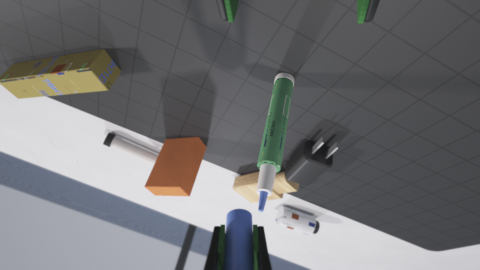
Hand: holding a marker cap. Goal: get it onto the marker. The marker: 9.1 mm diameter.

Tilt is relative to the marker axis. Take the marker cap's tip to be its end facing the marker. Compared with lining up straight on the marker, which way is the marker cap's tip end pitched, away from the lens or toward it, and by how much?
Away from the lens, 16°

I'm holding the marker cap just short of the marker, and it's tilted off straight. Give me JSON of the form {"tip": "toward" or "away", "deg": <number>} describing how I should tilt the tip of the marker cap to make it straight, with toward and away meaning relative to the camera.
{"tip": "toward", "deg": 16}

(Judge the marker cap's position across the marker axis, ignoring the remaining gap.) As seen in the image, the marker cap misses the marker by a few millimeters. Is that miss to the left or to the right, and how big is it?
To the left, 10 mm

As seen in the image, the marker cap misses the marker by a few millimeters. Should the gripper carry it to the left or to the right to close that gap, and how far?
To the right, 10 mm

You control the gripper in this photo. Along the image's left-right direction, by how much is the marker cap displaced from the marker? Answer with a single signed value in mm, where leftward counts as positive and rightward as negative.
+10 mm

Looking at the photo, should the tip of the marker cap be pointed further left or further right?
It should be pointed further right.

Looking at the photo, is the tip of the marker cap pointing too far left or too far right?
It's pointing too far left.

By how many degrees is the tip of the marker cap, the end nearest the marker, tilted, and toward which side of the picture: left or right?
10° to the left
